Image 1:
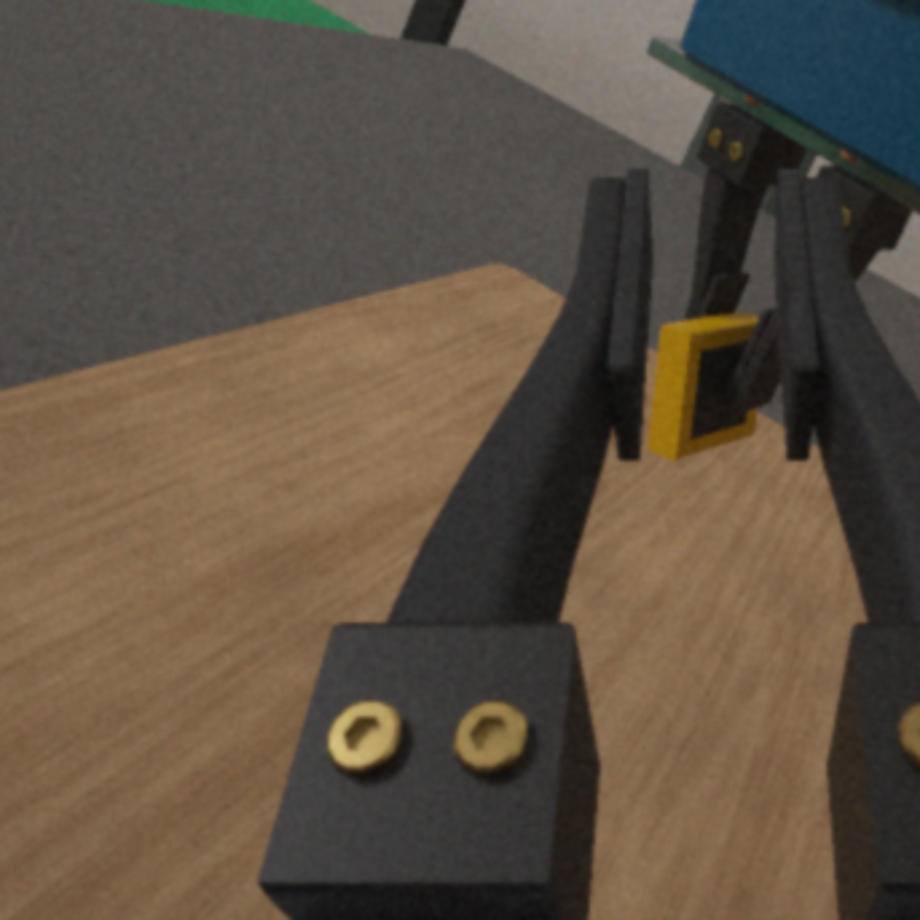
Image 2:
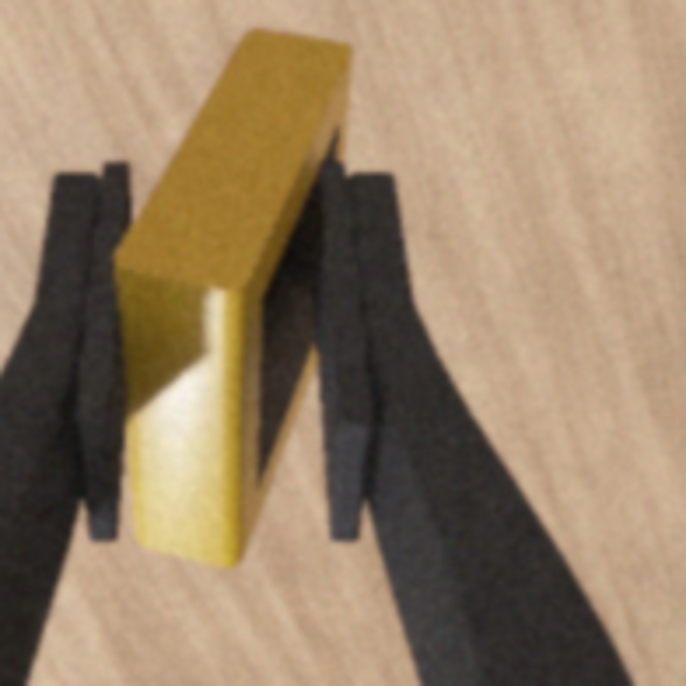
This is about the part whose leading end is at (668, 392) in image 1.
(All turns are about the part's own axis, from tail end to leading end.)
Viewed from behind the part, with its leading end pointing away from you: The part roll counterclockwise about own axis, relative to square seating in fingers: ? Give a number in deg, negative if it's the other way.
-18
